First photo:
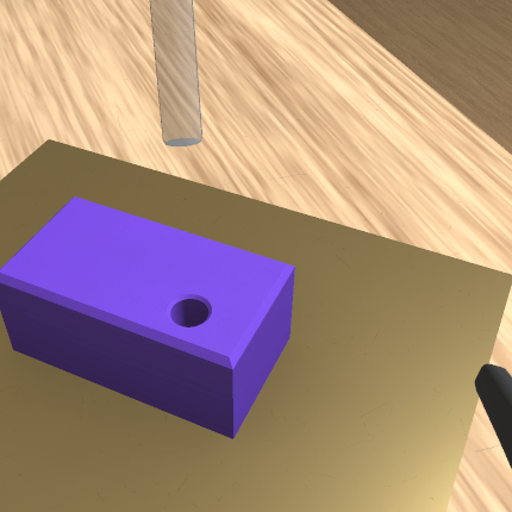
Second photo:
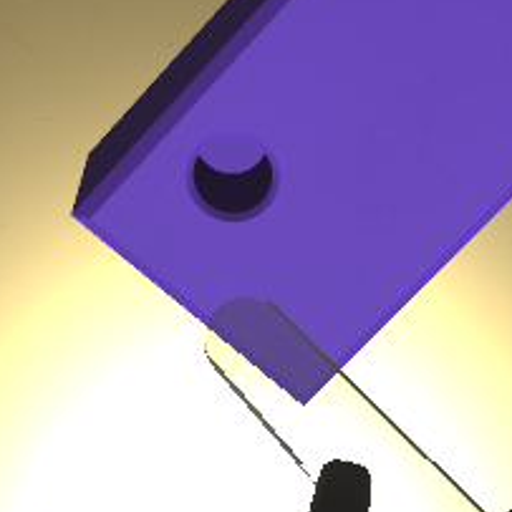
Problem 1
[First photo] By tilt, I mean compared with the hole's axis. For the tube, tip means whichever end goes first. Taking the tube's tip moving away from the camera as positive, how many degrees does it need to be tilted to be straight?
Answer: 21°

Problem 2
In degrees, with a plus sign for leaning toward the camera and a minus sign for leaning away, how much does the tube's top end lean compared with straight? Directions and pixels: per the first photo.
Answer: -21°

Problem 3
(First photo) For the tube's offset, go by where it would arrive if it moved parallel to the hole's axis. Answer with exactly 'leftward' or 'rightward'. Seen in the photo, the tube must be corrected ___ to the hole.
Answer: leftward

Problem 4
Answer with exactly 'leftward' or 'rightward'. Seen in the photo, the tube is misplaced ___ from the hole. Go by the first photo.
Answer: rightward
